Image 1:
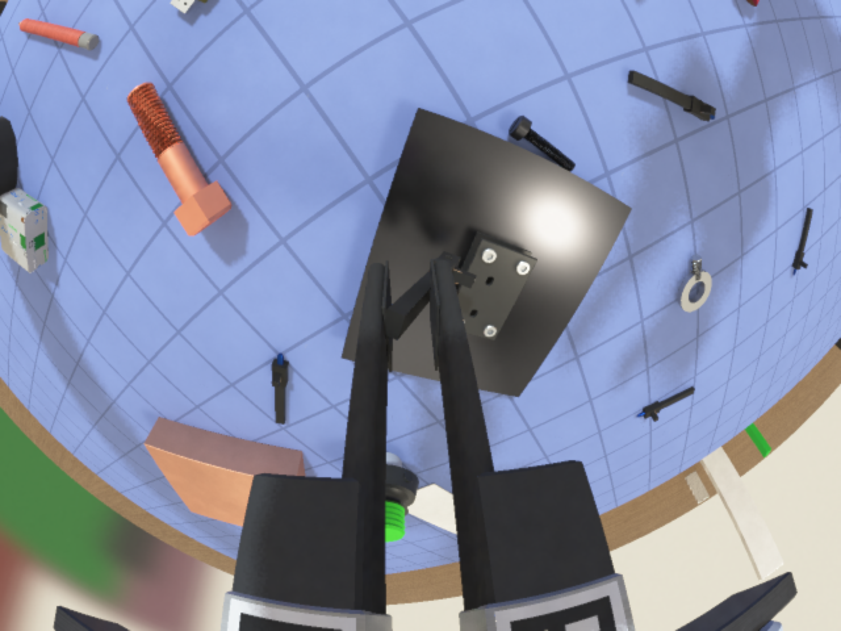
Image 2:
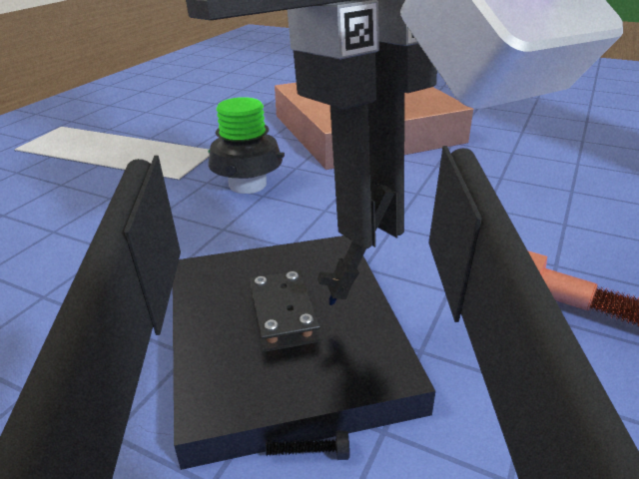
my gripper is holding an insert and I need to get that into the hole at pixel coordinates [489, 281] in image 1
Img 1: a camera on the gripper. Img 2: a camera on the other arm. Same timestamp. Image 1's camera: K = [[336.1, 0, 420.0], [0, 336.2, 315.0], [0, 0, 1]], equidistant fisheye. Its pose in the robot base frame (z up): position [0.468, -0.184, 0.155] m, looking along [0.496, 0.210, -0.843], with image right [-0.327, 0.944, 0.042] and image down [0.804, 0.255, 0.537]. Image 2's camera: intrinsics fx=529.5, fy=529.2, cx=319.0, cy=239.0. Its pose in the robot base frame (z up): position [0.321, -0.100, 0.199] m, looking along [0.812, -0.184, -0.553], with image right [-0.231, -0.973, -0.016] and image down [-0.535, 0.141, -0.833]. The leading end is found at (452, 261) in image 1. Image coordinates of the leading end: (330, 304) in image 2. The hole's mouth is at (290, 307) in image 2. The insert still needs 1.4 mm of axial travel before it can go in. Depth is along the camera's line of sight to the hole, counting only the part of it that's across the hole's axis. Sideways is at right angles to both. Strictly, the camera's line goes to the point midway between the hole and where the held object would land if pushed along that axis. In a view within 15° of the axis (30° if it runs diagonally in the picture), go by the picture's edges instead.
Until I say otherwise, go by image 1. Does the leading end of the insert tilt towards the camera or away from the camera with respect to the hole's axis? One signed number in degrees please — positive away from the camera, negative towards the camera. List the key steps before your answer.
Leading end at (452, 261)
50 mm back along its center line: (415, 300)
If it were straight, that would be at (474, 330)
The difference has a component of 43.2 px towards the camera
At about 3.0 px/mm, that's 43.2 / 3.0 = 14.4 mm
Its back end leans asin(14.4 / 50) = 17° that way, so its leading end points away from the camera
Final answer: 17
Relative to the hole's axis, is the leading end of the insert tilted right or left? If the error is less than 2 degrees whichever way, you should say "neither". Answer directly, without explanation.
Right
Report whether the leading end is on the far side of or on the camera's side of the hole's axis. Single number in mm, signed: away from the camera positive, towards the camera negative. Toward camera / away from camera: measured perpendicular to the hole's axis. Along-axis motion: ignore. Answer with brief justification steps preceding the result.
Image 1: leading end at (452, 261), hole at (489, 281)
Image 2: leading end at (330, 304), hole at (290, 307)
Let g be the gap along the axis, d the offset away from image 1's camera, and s the offset to the right in image 1
s ≈ -11.4 mm
In image 1 it looks -14.1 mm out along the axis: 0.5 g + 0.86 d + 0.07 s = -14.1
In image 2 it looks 0.3 mm out along the axis: 0.76 g + 0.4 d - 0.51 s = 0.3
Solving: g = 1.3 mm, d = -16.2 mm
Final answer: -16.2
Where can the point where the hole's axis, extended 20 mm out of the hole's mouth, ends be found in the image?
(500, 304)
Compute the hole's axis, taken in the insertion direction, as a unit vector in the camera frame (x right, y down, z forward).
[-0.04, -0.54, 0.84]
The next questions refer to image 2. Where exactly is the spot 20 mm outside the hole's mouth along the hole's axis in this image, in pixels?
(288, 275)
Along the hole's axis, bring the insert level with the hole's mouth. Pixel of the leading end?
(330, 306)
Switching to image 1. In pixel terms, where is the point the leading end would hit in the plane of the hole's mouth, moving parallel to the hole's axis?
(452, 259)
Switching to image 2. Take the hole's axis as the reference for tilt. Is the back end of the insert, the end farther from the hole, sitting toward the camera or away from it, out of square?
Away from it
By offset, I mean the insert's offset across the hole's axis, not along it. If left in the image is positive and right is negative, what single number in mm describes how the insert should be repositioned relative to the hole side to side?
+19.9 mm
